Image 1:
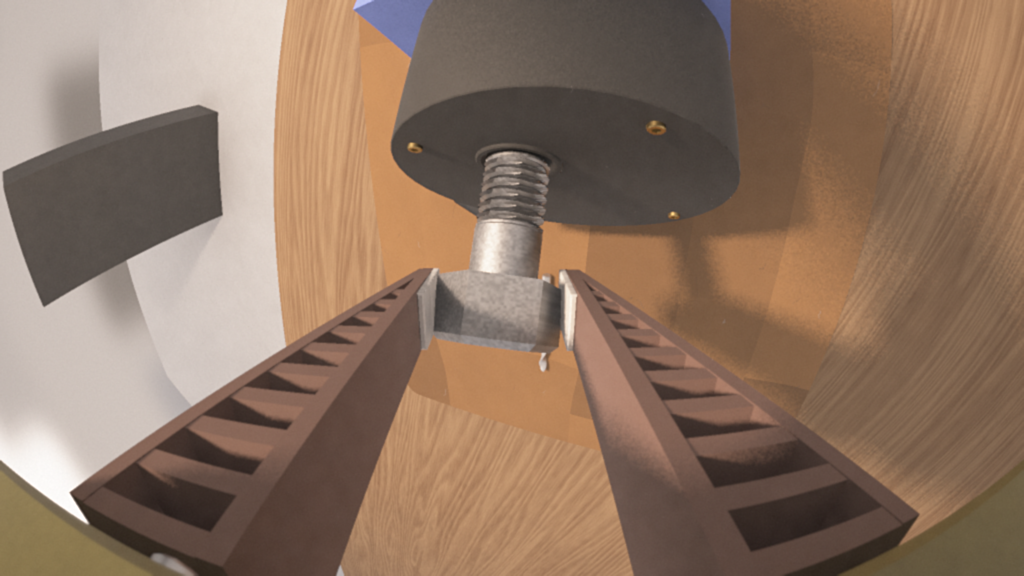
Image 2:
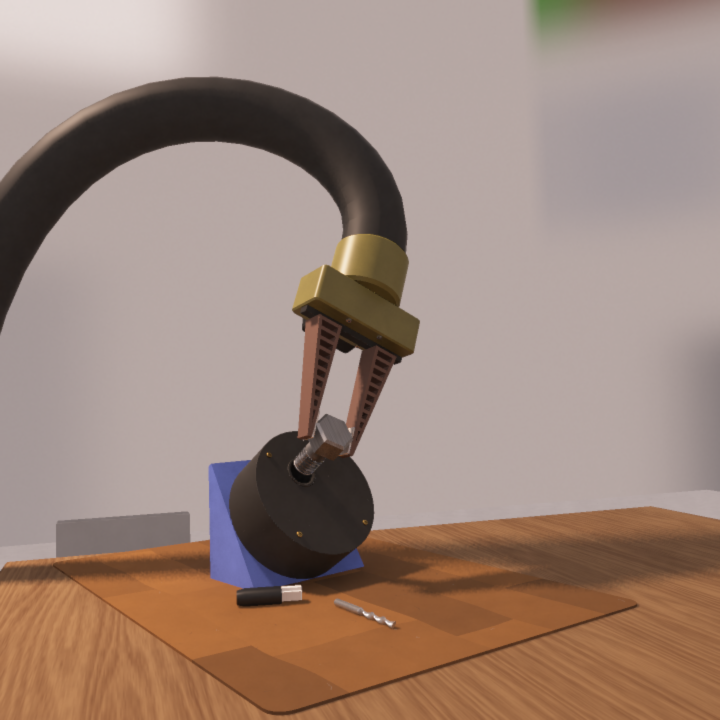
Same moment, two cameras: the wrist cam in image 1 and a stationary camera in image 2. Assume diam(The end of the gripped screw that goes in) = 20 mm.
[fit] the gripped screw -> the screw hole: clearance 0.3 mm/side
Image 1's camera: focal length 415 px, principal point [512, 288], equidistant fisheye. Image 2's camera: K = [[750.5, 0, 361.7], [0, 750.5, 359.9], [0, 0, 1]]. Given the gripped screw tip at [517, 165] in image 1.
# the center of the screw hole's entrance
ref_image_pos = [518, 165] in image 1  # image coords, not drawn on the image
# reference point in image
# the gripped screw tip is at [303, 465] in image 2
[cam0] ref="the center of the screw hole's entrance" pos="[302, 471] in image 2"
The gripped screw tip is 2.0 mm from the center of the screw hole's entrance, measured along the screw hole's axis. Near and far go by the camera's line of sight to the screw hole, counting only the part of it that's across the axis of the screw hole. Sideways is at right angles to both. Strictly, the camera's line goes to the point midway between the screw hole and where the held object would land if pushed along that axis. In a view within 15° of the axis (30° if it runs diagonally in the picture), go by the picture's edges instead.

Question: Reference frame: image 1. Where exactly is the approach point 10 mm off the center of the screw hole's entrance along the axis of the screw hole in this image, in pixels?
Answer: [515, 195]
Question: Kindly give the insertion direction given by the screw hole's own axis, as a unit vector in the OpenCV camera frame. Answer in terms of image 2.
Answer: [-0.55, 0.59, 0.60]
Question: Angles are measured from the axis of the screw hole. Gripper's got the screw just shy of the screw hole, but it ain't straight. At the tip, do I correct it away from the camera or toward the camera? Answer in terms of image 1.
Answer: Toward
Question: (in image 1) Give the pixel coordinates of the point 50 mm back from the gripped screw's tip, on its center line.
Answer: [495, 334]
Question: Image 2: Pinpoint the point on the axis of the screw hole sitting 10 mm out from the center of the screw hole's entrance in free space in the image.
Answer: [308, 465]
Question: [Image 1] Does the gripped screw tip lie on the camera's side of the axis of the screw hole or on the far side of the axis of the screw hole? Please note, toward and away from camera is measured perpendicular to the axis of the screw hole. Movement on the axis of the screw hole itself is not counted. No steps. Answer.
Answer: camera's side
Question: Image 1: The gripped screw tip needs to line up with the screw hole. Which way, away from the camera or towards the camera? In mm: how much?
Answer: away, 5 mm
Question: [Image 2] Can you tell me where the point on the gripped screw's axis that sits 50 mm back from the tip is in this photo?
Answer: [333, 432]
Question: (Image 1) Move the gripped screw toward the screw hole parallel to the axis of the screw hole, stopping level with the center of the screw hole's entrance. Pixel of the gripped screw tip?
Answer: [518, 159]
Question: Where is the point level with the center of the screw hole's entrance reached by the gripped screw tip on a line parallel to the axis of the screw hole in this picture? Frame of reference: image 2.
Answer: [302, 466]
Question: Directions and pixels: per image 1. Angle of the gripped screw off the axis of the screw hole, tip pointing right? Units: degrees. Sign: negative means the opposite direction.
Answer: 0.7
